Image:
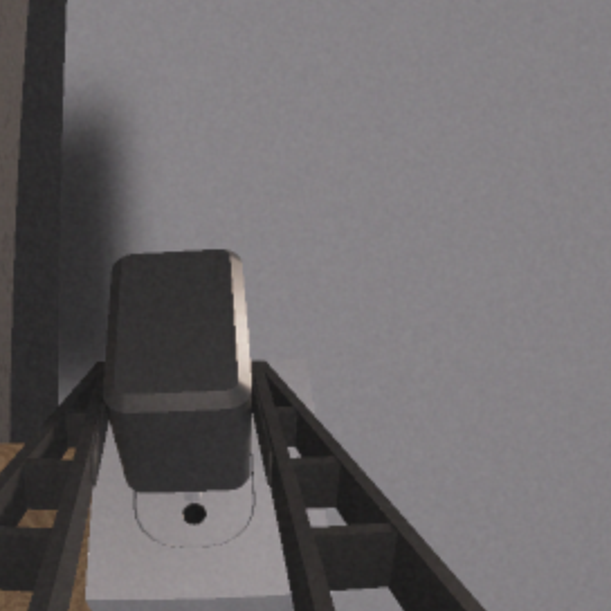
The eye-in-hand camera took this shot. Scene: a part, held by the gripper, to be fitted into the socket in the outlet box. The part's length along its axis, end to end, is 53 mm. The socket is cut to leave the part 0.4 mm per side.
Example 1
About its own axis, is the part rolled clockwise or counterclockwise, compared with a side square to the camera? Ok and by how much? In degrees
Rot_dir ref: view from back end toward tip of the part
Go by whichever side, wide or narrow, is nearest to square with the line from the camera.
5 degrees clockwise
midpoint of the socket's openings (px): (193, 479)
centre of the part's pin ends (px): (192, 459)
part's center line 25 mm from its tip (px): (185, 401)
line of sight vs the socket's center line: 28 degrees
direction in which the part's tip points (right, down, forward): [0.11, 0.69, 0.72]
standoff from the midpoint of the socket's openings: 10.4 mm
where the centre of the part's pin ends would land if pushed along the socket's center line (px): (194, 479)
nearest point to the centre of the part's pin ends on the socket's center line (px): (191, 459)
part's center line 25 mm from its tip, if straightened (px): (185, 401)
